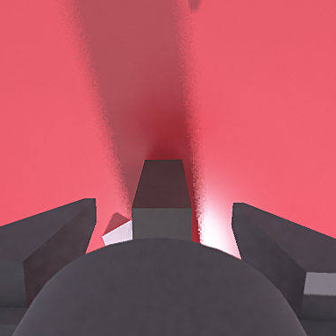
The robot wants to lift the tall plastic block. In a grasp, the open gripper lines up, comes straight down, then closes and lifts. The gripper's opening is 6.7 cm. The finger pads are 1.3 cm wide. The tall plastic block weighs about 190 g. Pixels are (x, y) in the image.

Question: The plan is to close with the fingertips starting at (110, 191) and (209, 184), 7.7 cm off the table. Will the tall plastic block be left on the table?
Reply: No.
